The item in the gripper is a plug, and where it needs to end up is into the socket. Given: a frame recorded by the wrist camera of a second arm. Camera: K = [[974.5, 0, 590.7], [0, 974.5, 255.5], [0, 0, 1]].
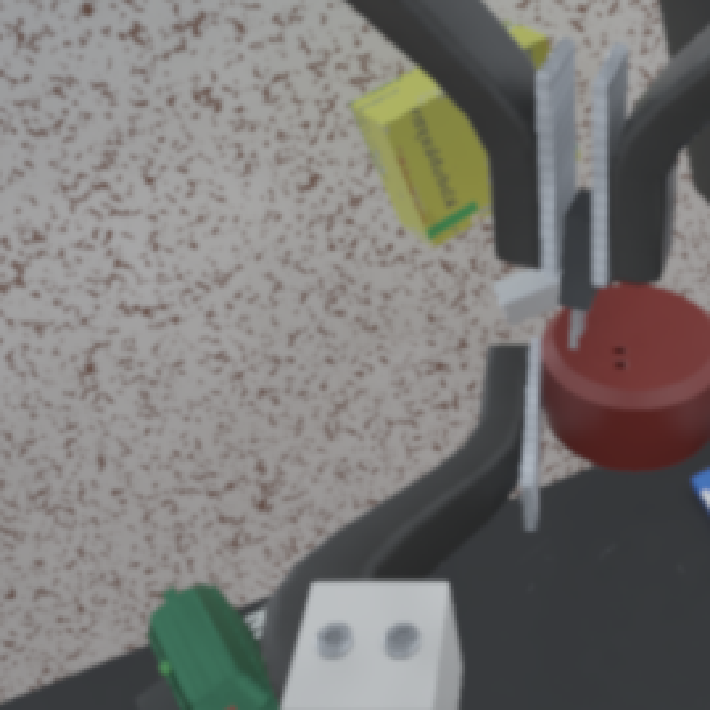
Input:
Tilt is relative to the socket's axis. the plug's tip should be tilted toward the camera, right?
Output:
no
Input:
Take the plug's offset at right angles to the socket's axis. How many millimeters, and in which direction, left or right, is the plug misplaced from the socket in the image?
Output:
6.6 mm, left
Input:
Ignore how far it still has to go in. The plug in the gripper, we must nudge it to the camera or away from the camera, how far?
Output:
Away from the camera, 4.6 mm.
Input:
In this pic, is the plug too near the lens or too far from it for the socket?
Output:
Too near
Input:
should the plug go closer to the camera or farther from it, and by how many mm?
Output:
farther from the camera, 4.6 mm
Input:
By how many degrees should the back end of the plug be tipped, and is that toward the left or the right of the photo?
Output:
4°, toward the left.
